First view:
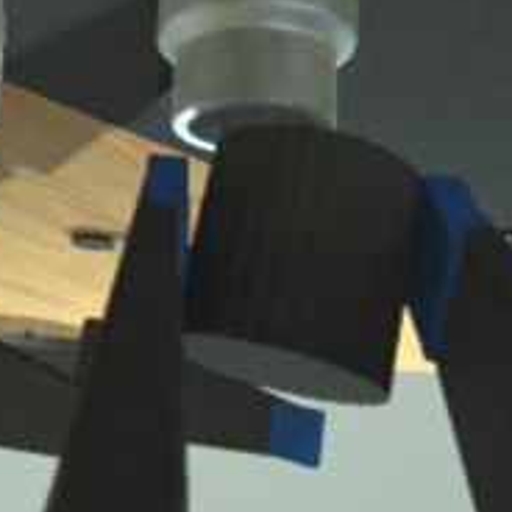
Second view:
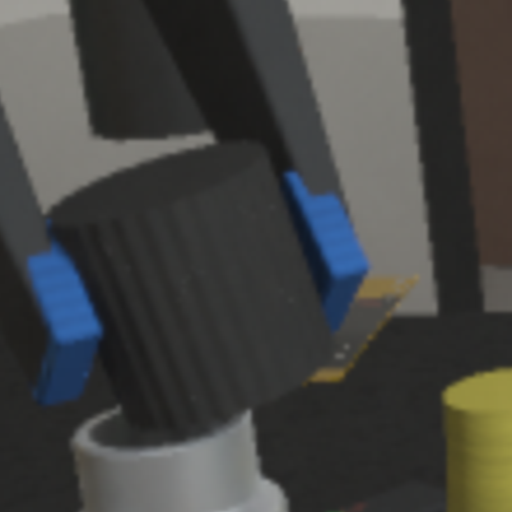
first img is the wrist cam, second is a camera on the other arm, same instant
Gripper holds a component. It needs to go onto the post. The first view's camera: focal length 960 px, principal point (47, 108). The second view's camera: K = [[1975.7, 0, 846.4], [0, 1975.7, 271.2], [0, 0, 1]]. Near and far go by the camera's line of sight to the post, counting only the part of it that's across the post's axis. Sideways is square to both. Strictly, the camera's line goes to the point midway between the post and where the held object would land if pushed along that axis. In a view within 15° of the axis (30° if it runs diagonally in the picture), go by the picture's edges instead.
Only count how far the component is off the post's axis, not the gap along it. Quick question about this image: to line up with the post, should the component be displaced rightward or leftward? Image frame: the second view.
It should be displaced leftward.

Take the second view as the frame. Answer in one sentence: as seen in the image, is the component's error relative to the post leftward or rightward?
Its error is rightward.

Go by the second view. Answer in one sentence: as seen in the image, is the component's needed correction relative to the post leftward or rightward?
Its needed correction is leftward.

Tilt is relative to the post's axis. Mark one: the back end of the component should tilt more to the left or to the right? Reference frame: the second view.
right
